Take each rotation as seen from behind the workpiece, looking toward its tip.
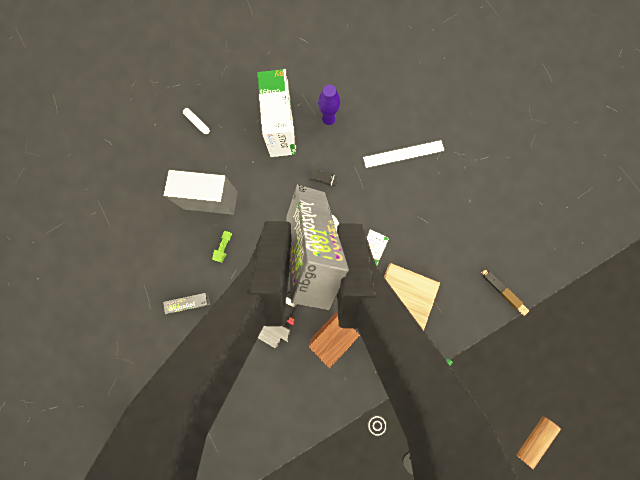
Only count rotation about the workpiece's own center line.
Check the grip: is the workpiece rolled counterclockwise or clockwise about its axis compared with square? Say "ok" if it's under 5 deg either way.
Clockwise
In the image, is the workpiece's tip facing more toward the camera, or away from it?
Away
